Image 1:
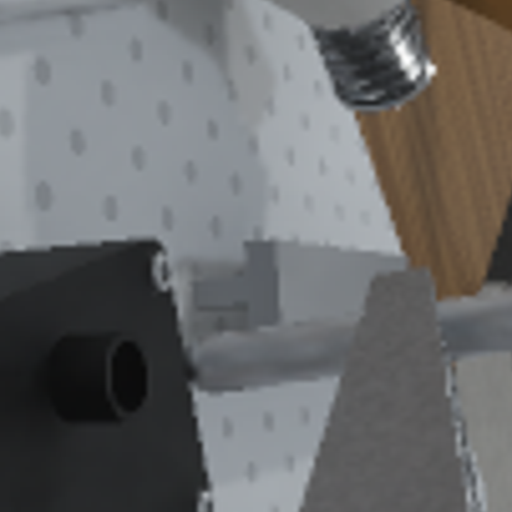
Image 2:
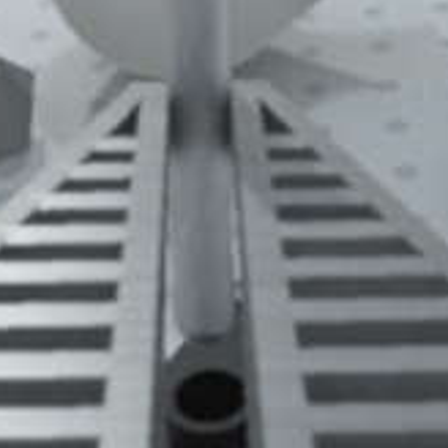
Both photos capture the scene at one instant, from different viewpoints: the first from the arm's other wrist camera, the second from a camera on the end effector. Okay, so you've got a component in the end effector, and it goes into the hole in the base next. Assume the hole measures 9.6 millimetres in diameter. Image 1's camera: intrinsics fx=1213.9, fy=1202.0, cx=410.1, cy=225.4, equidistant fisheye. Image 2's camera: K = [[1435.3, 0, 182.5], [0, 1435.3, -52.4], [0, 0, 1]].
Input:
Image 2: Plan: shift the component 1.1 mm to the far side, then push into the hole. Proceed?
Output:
No. That move goes the wrong way. Tilt the component's rear end 5° left and 10° to the near side, pivoting on its leading end. Move the component 1.1 mm to the near side. Then push it straight in.
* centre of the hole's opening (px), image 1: (129, 376)
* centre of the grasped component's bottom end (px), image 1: (186, 367)
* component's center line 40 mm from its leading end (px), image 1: (495, 323)
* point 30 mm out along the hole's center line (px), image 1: (343, 366)
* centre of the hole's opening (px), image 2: (210, 395)
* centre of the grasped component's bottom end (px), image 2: (204, 340)
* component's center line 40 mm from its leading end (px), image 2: (198, 38)
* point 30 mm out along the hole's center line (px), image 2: (189, 203)
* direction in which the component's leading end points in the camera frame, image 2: [0.02, 0.96, 0.28]
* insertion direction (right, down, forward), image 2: [0.09, 0.89, 0.45]
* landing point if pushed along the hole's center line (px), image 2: (209, 389)
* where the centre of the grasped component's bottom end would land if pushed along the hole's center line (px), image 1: (131, 370)

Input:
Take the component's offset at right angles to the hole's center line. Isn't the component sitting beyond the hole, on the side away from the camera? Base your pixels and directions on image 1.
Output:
Yes
